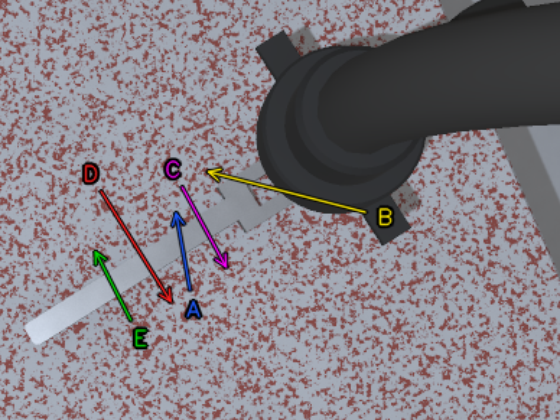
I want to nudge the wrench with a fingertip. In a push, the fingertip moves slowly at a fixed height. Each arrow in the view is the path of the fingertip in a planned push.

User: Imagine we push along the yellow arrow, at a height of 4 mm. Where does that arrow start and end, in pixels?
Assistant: From [365, 212] to [208, 171]

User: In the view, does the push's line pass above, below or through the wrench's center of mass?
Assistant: Above it

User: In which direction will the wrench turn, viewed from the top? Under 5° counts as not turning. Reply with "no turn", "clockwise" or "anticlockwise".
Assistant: anticlockwise
